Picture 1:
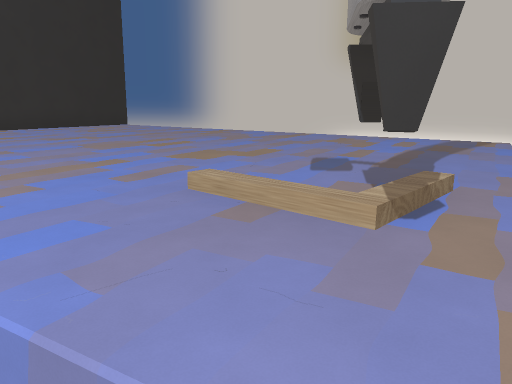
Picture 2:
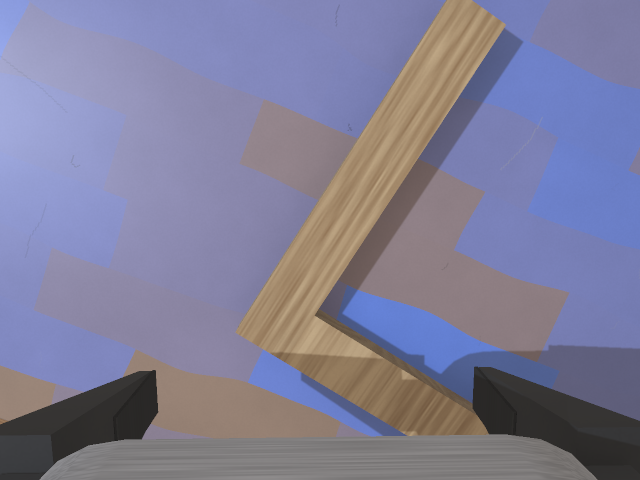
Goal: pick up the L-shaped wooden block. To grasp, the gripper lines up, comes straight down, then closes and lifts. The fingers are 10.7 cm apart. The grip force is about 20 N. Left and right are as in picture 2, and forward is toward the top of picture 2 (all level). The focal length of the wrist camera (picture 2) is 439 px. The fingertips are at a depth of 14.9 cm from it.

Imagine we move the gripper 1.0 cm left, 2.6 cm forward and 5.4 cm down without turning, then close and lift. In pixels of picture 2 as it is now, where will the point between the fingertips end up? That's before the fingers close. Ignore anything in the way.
[294, 278]

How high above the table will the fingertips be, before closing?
0.3 cm

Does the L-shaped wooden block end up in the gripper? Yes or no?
Yes

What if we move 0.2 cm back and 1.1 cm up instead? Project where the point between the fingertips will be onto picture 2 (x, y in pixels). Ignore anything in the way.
[316, 412]

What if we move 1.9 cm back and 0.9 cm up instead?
[316, 458]

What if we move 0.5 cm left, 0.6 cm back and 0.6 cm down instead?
[302, 395]
